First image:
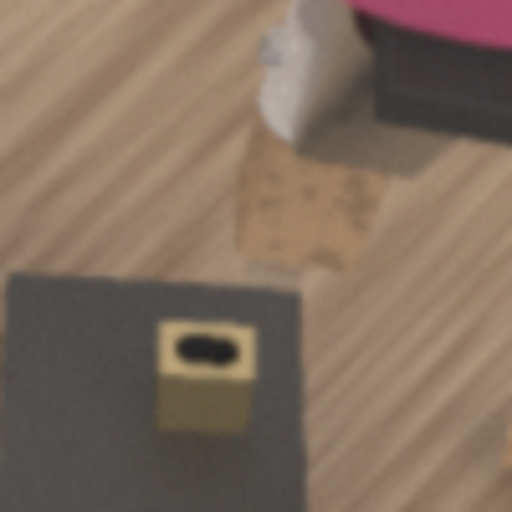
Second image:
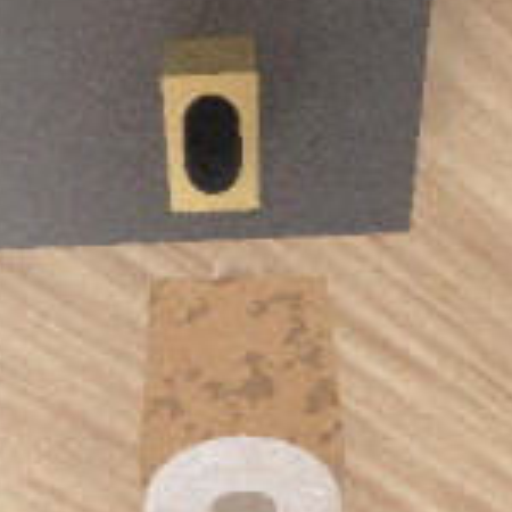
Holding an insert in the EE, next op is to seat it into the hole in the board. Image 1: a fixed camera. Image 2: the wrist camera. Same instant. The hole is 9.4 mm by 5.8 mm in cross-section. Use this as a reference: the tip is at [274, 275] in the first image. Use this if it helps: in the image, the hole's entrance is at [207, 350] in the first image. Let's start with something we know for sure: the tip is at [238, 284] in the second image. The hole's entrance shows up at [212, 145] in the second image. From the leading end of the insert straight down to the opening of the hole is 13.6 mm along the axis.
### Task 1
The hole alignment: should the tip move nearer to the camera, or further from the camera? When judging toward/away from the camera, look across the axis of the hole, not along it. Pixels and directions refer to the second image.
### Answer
nearer
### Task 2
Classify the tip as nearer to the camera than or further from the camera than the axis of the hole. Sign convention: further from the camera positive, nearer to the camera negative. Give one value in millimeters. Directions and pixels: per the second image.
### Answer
+7.8
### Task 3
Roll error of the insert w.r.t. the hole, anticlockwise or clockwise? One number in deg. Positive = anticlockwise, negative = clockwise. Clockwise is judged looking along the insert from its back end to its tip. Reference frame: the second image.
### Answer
-1
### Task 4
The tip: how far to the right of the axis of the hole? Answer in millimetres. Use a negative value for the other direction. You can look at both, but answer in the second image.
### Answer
+2.4
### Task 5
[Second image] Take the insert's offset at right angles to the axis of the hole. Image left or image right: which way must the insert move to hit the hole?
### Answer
Image left
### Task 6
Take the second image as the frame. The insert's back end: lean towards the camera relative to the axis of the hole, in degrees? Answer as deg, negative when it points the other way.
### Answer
-8
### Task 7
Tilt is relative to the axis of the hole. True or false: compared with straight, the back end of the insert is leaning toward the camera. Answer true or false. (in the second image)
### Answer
false
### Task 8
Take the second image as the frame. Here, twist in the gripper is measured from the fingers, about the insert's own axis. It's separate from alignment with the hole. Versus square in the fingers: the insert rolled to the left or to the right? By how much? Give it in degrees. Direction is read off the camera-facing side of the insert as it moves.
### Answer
left, 2 degrees
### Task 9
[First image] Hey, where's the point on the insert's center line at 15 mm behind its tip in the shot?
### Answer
[301, 203]
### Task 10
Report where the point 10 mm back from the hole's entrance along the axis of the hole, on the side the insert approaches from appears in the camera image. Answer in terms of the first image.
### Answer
[213, 302]
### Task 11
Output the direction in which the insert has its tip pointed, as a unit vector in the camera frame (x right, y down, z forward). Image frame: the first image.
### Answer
[-0.19, 0.72, 0.66]
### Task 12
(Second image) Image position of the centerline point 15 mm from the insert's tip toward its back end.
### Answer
[240, 385]
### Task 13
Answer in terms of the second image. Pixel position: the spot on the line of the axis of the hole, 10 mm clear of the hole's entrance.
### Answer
[211, 184]
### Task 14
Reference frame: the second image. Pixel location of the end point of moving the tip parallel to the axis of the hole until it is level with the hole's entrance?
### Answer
[236, 225]
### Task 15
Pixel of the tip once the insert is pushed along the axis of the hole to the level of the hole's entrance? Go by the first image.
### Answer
[264, 341]
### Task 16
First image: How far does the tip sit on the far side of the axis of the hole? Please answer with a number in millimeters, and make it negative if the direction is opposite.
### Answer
+3.1
